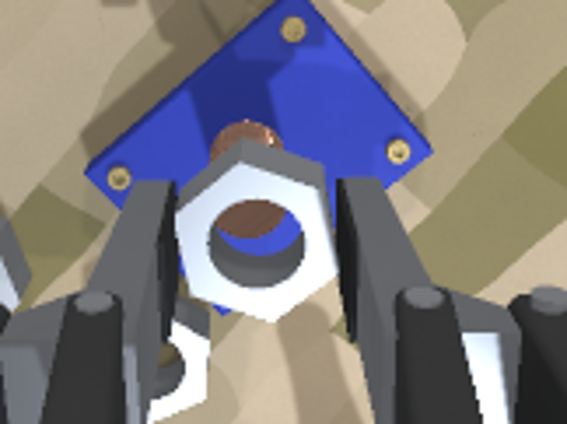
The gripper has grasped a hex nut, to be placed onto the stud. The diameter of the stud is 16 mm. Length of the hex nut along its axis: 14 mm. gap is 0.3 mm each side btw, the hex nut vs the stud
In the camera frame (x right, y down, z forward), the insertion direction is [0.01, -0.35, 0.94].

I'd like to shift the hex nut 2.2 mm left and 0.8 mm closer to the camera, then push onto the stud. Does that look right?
Not yet. Tilt the hex nut's tail end 2 degrees right, pivoting on its leading end. Then make that move, and push it straight on.
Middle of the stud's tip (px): (246, 201)
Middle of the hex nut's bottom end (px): (259, 213)
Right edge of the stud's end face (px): (286, 200)
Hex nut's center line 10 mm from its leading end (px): (257, 236)
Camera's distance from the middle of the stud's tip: 18.1 cm
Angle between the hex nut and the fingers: 3 degrees
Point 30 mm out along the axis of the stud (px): (246, 269)
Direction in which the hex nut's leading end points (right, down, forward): [0.05, -0.37, 0.93]
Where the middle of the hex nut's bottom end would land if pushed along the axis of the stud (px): (259, 205)
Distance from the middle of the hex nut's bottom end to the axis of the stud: 2.4 mm
